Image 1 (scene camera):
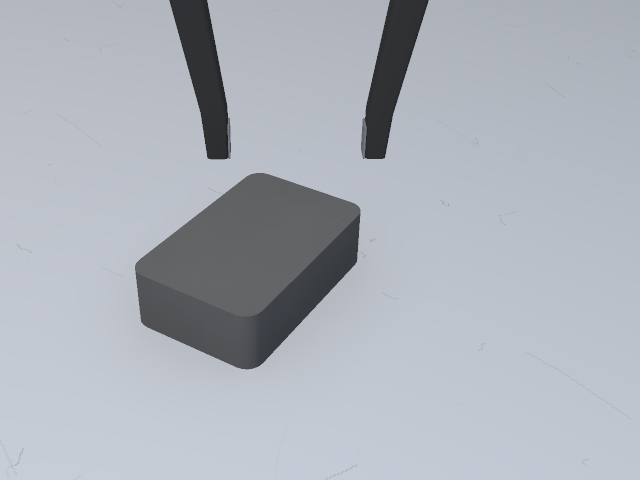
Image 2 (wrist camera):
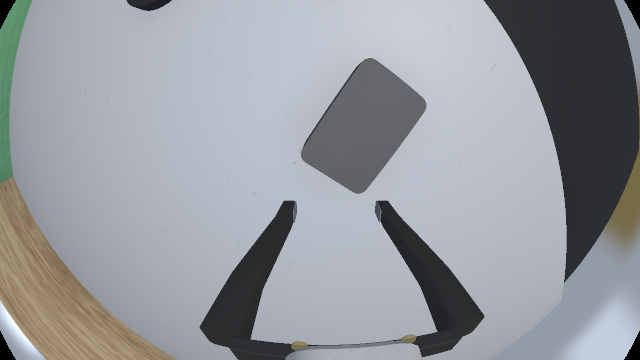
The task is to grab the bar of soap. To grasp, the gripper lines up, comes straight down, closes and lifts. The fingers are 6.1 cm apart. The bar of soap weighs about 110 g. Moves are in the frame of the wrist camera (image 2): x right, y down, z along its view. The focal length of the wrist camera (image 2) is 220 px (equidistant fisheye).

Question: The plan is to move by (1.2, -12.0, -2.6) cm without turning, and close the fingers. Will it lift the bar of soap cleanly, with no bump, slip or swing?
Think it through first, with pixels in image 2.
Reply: Open fingertips: (312, 45) and (392, 49)
Their height above the table: 1.1 cm
Way in: clear.
Between the pads: nothing. They close 0.6 cm to the side of it.
Answer: No.
